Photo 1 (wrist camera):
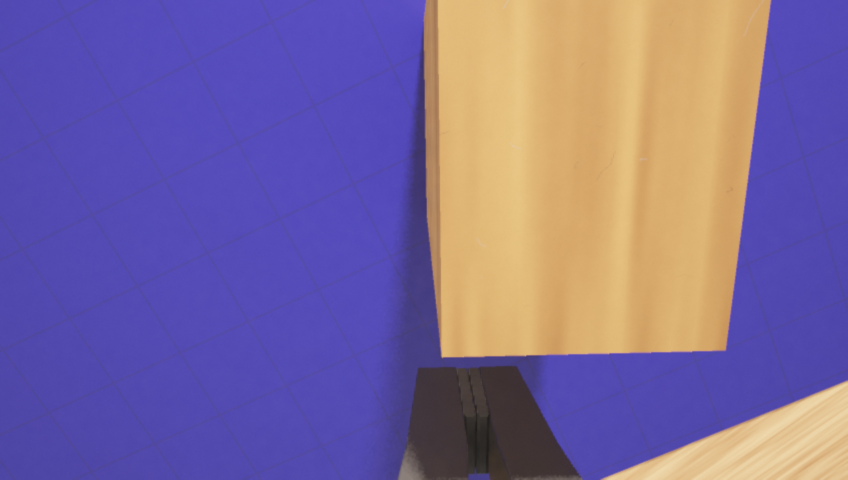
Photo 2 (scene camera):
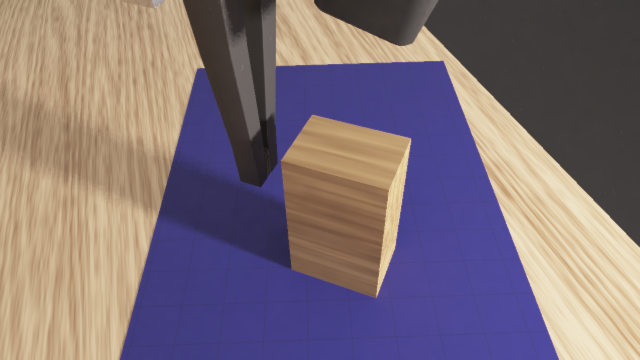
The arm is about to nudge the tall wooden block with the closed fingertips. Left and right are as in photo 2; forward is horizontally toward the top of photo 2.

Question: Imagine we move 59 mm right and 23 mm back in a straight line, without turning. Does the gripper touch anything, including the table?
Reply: Yes.
